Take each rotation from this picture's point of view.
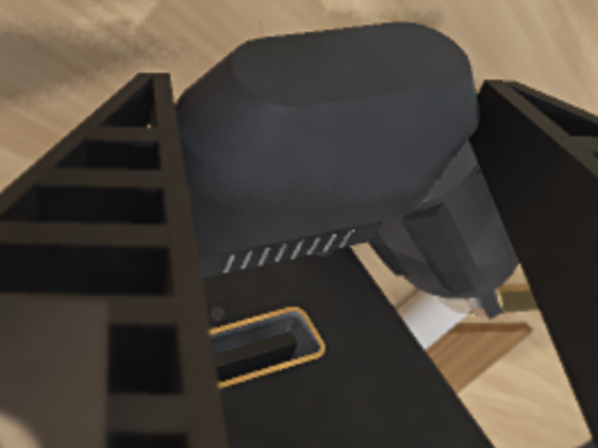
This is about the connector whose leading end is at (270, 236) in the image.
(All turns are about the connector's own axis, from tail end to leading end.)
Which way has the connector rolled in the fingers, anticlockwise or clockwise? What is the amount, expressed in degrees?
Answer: anticlockwise, 17°

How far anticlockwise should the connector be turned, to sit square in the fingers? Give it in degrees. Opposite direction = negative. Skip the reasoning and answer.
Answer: -17
